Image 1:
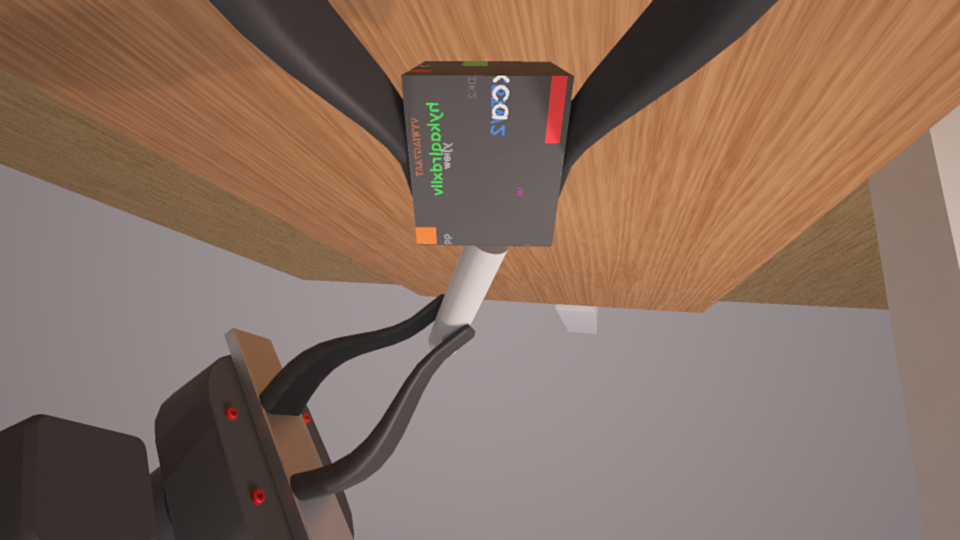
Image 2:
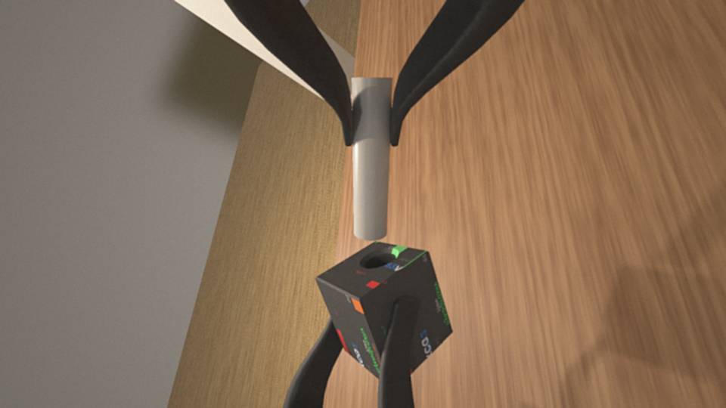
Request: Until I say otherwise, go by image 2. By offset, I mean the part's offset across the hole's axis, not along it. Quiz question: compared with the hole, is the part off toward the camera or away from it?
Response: Away from it

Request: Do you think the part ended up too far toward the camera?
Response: No

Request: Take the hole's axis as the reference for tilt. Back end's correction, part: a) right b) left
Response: b

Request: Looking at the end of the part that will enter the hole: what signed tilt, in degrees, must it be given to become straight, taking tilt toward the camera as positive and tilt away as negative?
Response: 11°

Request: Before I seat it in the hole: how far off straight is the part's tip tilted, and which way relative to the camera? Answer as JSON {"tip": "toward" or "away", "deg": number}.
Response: {"tip": "away", "deg": 11}

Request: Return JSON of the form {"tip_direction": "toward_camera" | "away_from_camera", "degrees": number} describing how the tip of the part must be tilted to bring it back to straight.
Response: {"tip_direction": "toward_camera", "degrees": 11}
